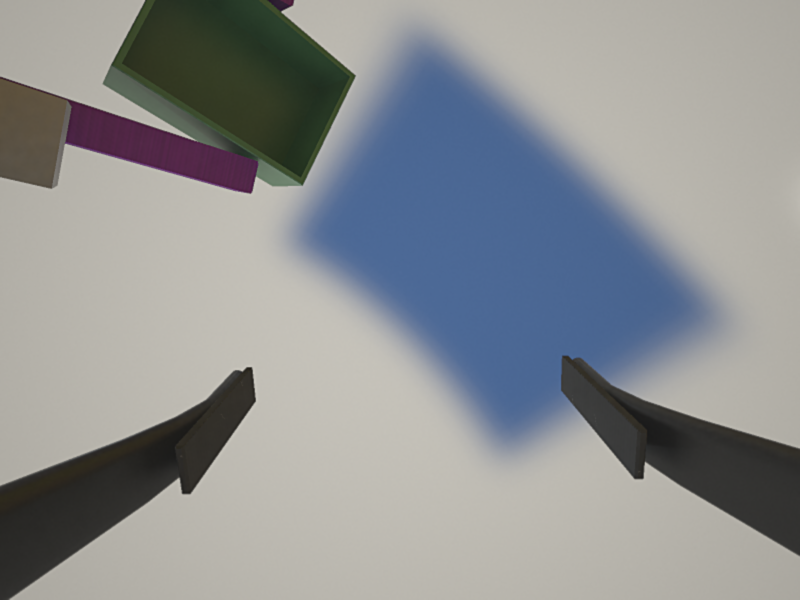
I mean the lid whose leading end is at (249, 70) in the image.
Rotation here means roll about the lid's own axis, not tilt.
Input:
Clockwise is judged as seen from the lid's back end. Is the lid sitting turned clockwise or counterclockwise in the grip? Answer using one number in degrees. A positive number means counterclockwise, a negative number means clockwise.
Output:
15
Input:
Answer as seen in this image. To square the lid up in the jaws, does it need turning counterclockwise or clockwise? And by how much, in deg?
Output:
15 degrees counterclockwise
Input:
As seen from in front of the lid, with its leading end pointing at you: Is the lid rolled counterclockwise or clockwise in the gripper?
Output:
Clockwise
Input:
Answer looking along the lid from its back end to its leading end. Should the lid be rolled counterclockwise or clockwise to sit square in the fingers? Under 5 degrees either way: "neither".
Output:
Clockwise
